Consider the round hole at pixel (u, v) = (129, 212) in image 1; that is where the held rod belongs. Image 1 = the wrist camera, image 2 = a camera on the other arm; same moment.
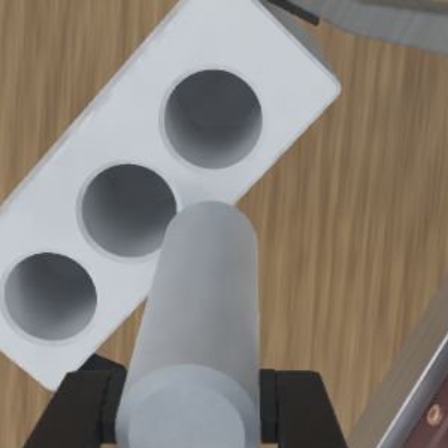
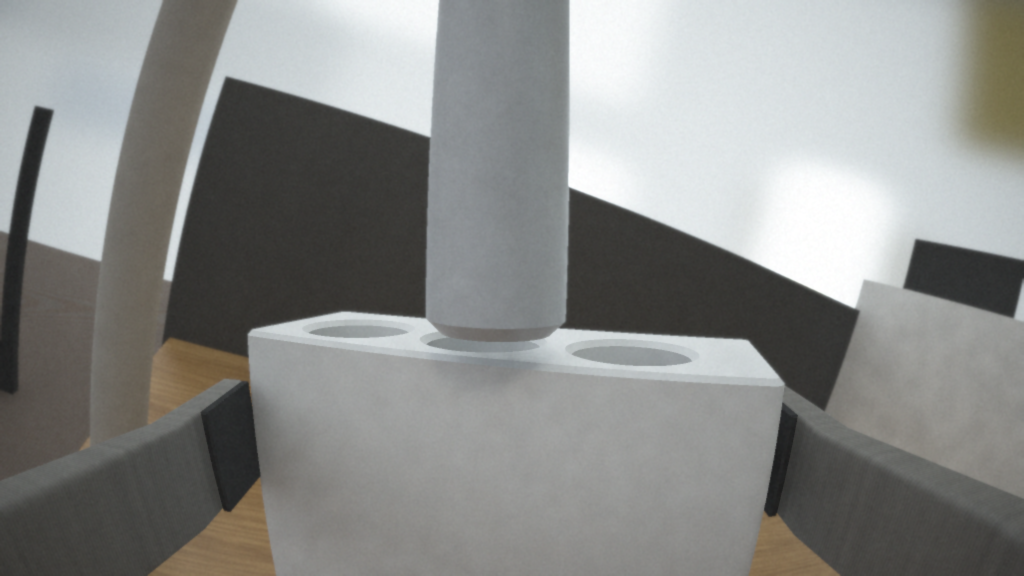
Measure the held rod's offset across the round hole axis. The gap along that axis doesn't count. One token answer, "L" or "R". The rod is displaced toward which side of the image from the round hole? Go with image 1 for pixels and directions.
R
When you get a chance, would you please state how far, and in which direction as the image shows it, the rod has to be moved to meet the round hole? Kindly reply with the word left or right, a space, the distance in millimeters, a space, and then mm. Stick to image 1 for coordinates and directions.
left 18 mm
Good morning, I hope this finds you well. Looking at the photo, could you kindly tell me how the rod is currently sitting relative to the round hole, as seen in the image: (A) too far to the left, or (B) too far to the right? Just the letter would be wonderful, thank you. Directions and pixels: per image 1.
B
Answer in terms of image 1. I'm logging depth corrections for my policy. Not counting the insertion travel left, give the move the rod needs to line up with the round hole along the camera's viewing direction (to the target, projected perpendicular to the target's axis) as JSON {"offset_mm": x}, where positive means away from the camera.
{"offset_mm": -2}
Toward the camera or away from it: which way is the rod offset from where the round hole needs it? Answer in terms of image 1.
Away
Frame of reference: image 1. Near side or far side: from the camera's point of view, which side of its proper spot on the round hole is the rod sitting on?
Far side
